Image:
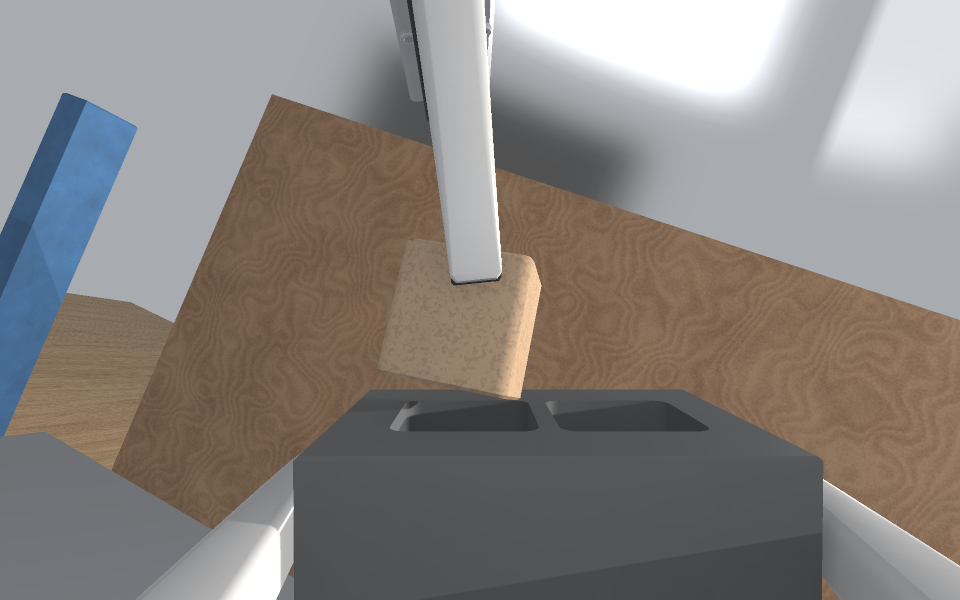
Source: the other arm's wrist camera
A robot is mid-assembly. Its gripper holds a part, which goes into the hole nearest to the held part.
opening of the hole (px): (465, 414)
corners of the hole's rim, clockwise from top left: (407, 400), (527, 400), (540, 431), (386, 431)
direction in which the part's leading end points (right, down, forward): [-0.20, 0.97, -0.15]
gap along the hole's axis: 6 mm
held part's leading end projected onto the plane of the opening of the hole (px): (453, 415)
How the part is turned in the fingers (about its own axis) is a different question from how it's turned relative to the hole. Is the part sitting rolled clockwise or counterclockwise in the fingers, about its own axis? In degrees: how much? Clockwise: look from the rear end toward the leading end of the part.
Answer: 11° clockwise
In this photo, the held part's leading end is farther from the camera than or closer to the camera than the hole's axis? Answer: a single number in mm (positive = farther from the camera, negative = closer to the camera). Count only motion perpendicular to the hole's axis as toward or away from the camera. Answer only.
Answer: -1
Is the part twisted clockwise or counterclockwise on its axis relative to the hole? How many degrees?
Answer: 11° clockwise
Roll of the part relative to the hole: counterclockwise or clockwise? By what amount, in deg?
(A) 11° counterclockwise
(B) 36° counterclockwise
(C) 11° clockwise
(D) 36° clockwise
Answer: C
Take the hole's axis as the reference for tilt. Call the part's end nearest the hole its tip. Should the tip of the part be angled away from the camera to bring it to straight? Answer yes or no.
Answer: yes
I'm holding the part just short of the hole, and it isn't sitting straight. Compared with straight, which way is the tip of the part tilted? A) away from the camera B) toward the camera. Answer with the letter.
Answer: B
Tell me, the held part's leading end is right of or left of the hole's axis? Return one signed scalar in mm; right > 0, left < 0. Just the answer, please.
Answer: -3
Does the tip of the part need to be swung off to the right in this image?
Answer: Yes.
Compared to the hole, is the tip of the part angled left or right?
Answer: Left.
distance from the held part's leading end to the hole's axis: 3 mm
